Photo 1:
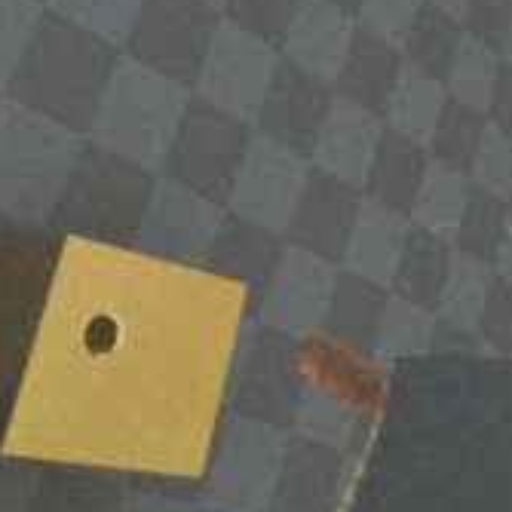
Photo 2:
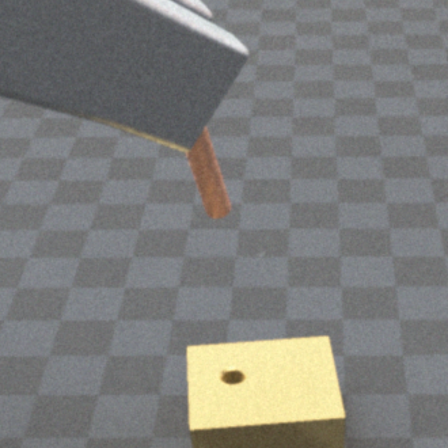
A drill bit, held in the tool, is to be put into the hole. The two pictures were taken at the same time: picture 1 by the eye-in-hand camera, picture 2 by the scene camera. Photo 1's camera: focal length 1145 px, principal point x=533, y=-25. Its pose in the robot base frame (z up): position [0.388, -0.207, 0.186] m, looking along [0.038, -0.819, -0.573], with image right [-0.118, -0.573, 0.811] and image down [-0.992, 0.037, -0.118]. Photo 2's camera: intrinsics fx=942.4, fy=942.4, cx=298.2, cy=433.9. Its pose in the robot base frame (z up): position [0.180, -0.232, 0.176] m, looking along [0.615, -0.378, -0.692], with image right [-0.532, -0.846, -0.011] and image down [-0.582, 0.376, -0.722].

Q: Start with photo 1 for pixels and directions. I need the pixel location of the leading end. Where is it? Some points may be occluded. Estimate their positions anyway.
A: x=312, y=350
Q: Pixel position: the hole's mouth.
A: x=104, y=334
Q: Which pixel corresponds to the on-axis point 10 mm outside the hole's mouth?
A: x=142, y=338
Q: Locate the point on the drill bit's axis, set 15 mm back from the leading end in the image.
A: x=369, y=391
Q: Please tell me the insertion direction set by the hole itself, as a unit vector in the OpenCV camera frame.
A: [-0.81, 0.12, 0.57]
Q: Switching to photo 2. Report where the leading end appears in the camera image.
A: x=219, y=210
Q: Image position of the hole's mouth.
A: x=233, y=375
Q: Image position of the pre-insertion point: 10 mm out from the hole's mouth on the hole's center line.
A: x=230, y=344
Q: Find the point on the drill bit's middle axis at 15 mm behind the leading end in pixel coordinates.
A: x=203, y=161
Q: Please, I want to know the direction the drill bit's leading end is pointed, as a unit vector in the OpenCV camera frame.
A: [0.15, 0.47, 0.87]
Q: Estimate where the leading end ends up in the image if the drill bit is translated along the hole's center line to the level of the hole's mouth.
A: x=232, y=374
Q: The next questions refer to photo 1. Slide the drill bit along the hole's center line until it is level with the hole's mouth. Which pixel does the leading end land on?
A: x=104, y=330
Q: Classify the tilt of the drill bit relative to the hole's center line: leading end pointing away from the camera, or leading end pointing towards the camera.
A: Away
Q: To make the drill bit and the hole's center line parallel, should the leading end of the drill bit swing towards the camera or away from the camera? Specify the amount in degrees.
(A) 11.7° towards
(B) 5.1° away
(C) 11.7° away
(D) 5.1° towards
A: A
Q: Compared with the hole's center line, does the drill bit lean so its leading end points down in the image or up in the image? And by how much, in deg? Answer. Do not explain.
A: Up, 15.9°
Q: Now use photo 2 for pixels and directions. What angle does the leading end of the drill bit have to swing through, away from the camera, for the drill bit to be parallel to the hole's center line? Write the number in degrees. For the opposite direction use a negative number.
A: -17.2
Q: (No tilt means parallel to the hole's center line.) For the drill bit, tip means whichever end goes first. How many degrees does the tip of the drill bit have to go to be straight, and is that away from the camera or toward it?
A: 17.2°, toward the camera
